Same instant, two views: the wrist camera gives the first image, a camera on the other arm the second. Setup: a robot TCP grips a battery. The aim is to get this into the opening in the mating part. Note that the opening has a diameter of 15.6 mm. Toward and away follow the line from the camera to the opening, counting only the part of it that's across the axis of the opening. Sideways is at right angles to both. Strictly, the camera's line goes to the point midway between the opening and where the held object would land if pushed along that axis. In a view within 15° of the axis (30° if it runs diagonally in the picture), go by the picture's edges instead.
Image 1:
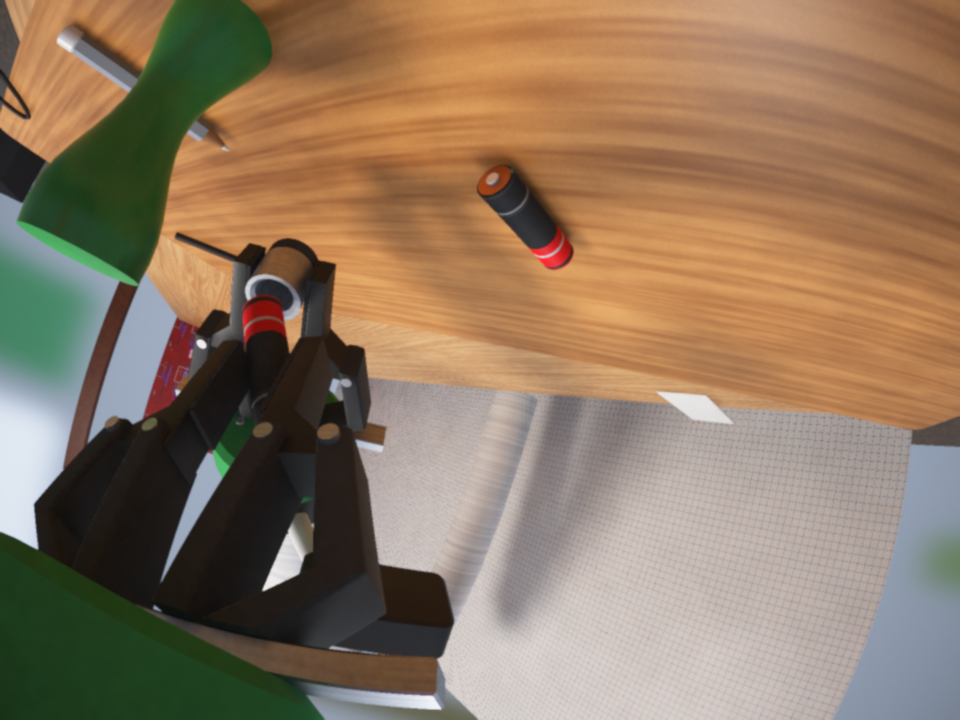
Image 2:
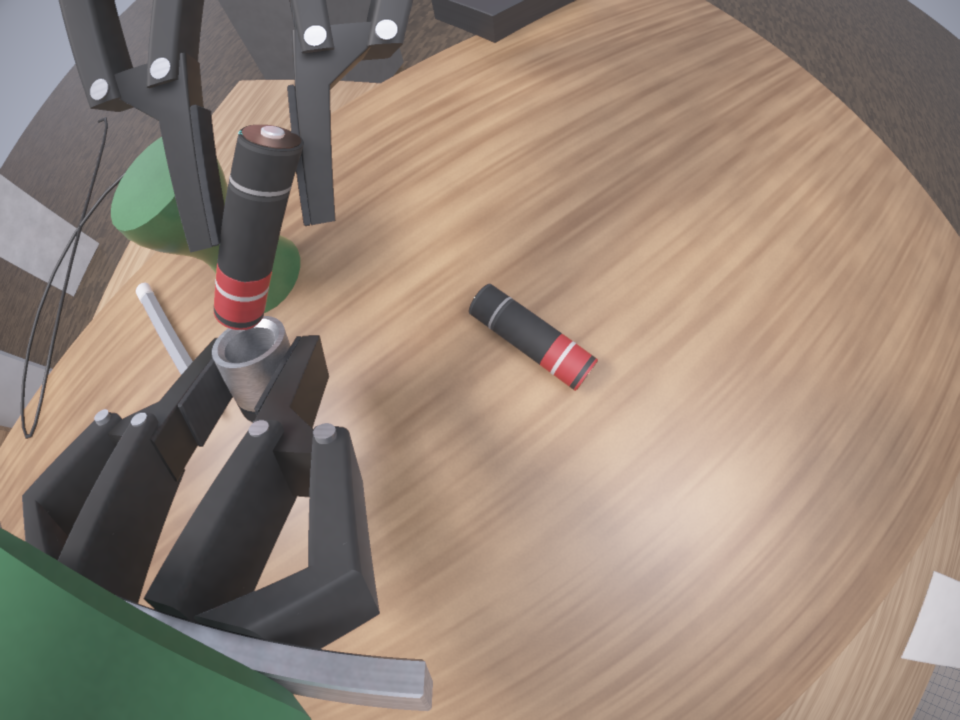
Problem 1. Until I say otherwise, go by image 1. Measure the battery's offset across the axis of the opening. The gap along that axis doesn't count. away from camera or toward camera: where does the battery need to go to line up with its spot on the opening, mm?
away from camera, 1.6 mm

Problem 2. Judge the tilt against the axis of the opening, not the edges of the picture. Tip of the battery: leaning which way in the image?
Left

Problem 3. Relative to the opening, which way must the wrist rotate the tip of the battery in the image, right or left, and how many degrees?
Right, 24 degrees

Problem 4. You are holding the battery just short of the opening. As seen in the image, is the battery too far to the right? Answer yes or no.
No

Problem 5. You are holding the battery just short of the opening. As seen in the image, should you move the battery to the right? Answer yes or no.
Yes

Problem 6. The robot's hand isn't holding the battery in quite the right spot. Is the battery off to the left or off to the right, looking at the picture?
It's off to the left.
